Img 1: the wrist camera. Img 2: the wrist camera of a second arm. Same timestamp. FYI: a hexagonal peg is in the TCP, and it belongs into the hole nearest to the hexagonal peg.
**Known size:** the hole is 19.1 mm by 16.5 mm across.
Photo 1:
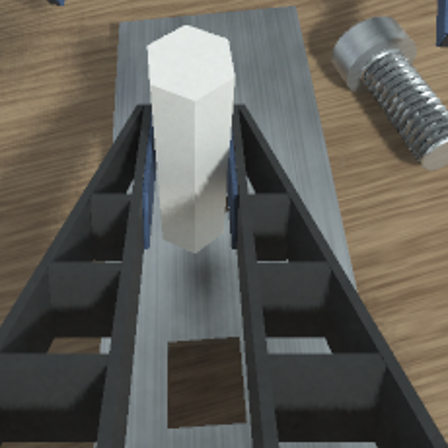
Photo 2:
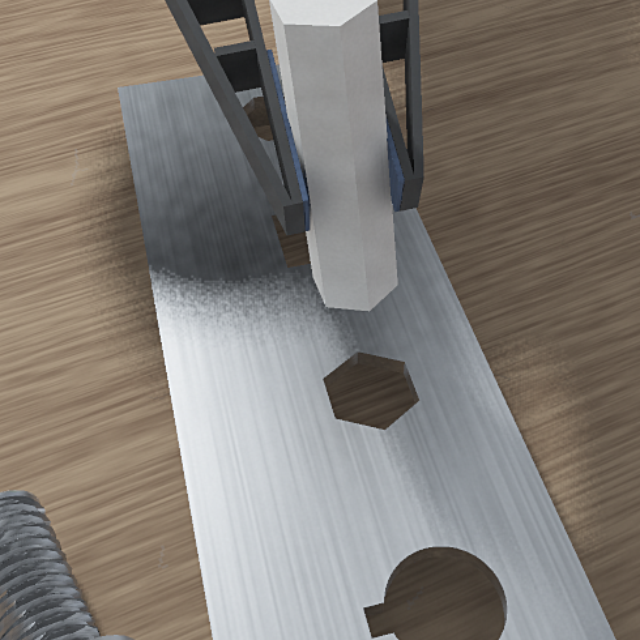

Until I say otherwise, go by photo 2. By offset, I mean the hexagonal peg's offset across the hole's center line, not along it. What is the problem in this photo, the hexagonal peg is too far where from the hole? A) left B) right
A
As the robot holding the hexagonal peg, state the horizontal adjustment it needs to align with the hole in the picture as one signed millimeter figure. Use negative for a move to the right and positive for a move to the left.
-4 mm
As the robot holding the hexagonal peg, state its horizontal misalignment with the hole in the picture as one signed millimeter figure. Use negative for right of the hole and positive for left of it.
+4 mm
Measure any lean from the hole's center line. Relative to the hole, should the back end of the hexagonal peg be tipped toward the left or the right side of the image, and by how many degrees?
Toward the right side, 6 degrees
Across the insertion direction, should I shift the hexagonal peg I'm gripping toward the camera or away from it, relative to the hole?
I should shift it toward the camera.
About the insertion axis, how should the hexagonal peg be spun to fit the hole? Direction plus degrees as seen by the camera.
CW 4°
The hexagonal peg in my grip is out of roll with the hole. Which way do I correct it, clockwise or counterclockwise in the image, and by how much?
Clockwise, by 4°.
